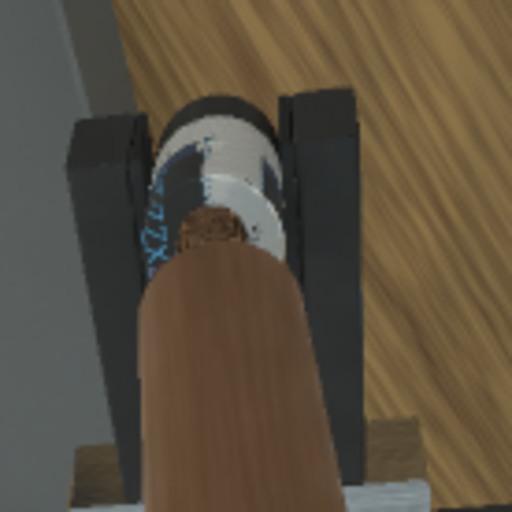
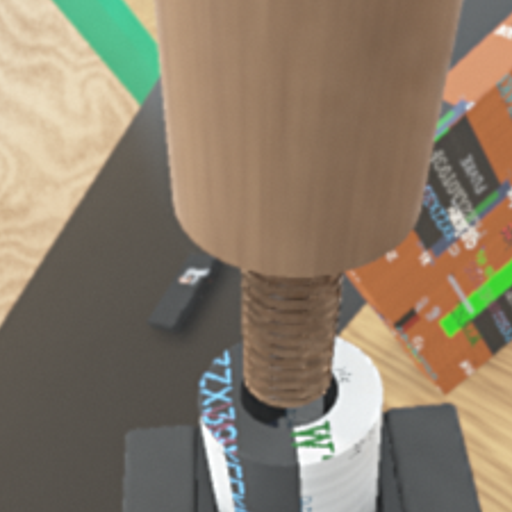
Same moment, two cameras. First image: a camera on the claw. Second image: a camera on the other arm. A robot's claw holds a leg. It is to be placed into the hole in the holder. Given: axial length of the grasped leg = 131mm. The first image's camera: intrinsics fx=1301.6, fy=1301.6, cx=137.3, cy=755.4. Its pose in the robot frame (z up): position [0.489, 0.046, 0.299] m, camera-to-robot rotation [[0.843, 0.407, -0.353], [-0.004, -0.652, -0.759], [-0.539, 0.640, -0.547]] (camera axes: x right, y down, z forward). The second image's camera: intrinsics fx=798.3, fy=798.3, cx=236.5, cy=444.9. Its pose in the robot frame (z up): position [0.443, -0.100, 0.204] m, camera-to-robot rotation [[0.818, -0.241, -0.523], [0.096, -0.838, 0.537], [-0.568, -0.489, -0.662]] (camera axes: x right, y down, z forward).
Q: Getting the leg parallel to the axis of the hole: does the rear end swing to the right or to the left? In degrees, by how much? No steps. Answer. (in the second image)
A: left, 4.4°
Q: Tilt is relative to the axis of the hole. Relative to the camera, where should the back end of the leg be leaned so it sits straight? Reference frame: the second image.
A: Away from the camera
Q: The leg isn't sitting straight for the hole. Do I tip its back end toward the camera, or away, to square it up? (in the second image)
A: Away
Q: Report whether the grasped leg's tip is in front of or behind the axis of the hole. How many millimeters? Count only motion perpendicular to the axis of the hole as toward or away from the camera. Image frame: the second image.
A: behind, 2 mm
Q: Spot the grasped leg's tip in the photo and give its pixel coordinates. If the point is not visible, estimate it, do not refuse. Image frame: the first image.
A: [211, 238]
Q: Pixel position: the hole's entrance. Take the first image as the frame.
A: [212, 249]
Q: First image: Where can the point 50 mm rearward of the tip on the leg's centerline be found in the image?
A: [234, 433]
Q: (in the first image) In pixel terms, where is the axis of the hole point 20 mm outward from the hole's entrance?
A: [208, 310]
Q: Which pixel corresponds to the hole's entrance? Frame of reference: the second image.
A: [289, 390]
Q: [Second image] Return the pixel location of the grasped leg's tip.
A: [287, 374]
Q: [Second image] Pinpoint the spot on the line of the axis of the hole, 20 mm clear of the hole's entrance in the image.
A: [278, 239]
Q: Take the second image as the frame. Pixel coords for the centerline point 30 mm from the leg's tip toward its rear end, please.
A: [299, 128]
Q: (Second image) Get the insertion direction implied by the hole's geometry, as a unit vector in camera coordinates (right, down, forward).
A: [0.10, 0.63, 0.77]
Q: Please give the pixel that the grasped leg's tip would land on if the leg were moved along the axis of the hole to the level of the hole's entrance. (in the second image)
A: [287, 378]
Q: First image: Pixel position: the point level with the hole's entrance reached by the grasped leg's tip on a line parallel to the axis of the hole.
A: [211, 236]
